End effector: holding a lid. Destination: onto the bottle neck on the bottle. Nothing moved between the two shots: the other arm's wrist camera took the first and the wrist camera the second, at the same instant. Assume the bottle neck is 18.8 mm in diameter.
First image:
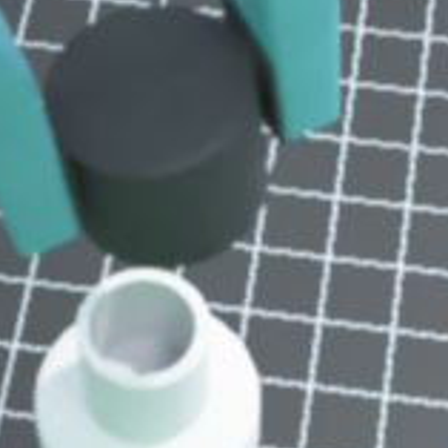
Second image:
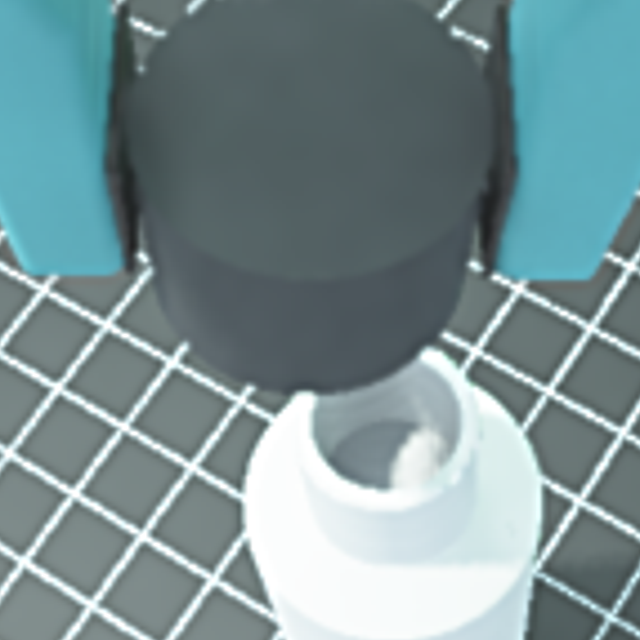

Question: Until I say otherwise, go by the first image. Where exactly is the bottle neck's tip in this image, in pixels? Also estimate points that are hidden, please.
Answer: [142, 326]
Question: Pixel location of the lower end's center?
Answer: [170, 183]
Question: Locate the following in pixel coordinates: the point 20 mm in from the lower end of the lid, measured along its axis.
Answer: [149, 91]
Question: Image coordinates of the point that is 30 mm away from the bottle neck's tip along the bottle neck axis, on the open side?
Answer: [136, 210]
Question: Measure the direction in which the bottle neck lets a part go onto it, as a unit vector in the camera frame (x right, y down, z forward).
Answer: [0.01, 0.58, 0.82]
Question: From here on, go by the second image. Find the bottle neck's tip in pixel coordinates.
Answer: [385, 420]
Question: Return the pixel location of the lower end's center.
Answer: [308, 253]
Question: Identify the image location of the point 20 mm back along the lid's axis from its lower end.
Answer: [310, 122]
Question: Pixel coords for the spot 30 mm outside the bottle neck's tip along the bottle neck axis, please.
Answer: [370, 271]
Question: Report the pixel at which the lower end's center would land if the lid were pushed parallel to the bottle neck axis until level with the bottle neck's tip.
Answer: [337, 420]
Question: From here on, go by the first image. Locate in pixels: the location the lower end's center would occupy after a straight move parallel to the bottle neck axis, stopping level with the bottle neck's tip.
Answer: [174, 314]
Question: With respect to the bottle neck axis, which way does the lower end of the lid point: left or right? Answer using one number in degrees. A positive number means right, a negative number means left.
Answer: 6.2
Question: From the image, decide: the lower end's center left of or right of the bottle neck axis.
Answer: right
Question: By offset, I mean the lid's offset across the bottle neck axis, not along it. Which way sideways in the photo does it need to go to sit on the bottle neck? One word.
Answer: left
